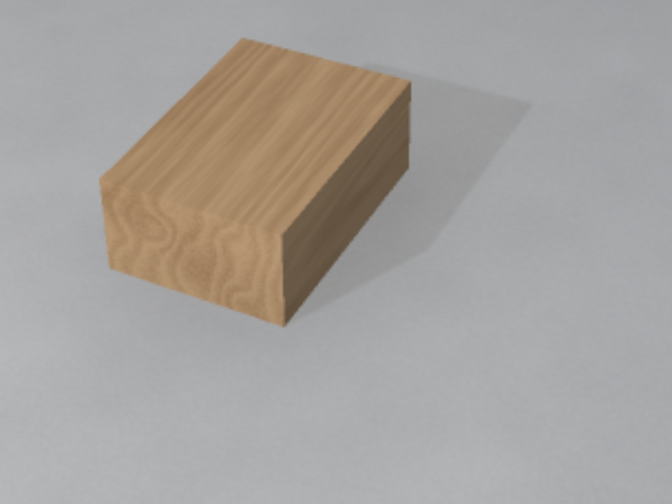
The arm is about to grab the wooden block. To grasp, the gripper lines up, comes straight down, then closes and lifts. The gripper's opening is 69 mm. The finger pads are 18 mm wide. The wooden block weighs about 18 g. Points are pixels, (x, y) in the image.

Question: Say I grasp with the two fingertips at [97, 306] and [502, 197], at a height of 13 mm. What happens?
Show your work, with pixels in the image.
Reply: Way in: clear.
The fingers overlap it by 6 mm from their tips.
They only catch its edge, so the first finger pushes it aside.
Answer: A finger catches its edge, and pushes it aside.
